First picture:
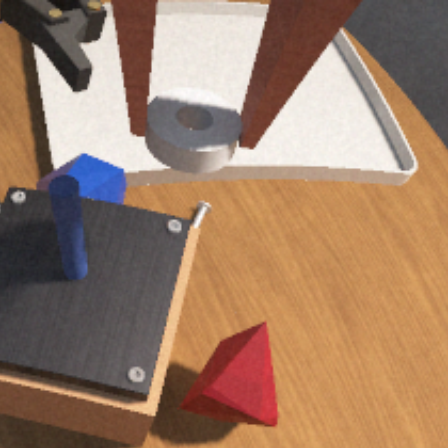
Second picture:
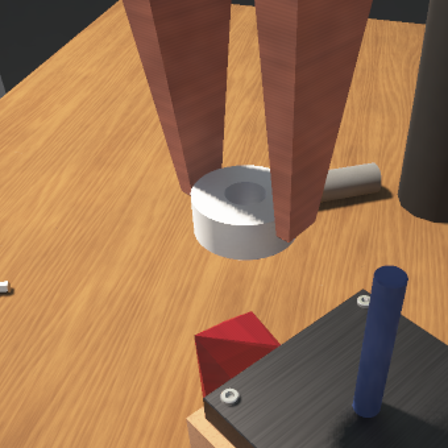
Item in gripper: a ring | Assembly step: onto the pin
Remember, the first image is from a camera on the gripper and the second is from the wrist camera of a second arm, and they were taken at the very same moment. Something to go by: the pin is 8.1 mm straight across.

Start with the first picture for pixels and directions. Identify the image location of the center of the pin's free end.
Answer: (63, 185)

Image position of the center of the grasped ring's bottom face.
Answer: (189, 141)

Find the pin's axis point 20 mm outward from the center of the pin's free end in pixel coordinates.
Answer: (56, 136)

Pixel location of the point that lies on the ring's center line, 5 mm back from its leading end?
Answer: (192, 128)

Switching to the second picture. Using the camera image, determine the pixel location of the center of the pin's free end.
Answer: (391, 275)

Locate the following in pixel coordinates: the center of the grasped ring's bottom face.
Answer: (246, 228)

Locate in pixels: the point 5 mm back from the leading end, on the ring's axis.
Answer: (246, 210)

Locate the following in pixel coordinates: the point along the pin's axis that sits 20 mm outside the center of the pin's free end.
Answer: (405, 202)

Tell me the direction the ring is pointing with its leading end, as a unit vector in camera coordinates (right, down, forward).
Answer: [-0.07, 0.73, 0.68]

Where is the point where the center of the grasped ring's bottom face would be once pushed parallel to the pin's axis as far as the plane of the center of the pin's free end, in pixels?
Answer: (247, 250)

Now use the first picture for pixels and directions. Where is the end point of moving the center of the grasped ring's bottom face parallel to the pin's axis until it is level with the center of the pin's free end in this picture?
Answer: (186, 155)

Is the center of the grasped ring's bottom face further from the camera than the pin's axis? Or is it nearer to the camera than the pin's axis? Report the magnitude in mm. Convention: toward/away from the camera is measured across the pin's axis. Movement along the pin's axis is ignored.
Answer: Further, 12.7 mm

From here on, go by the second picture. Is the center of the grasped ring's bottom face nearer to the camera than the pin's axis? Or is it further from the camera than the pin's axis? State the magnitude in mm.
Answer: Further, 5.0 mm

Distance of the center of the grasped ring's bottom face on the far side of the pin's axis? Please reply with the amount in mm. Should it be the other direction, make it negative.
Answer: 5.0
